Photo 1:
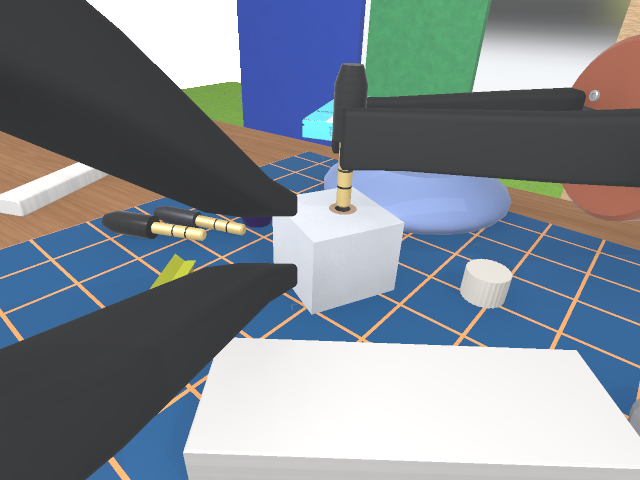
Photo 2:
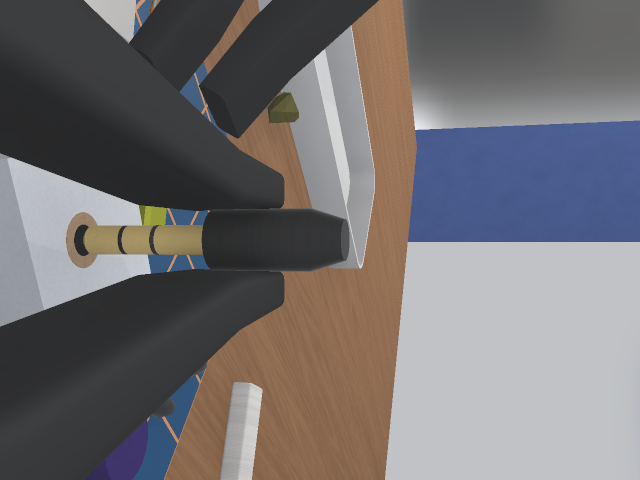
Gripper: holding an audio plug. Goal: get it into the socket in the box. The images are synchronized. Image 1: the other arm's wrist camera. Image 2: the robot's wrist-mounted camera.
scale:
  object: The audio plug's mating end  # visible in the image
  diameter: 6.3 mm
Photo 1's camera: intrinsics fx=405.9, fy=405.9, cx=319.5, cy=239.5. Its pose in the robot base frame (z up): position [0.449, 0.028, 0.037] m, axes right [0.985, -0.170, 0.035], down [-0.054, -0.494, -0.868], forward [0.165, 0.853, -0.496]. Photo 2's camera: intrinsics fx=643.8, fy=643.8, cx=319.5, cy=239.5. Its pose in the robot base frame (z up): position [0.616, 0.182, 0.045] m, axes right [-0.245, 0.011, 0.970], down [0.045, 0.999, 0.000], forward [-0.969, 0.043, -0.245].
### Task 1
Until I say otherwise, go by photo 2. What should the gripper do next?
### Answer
It's lined up and straight, so push it straight in.
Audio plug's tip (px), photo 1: (343, 205)
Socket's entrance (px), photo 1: (342, 208)
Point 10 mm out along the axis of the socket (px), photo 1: (344, 187)
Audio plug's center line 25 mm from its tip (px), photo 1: (346, 150)
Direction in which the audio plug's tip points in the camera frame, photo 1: [-0.04, 0.87, 0.50]
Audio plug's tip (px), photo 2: (89, 239)
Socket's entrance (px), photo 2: (83, 240)
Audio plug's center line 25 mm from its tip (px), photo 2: (192, 239)
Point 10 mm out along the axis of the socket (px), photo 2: (123, 240)
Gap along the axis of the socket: 1.4 mm
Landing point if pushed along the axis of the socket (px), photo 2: (83, 239)
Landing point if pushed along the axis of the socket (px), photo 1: (342, 208)
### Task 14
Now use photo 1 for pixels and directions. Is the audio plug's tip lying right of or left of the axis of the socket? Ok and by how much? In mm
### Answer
0.0 mm
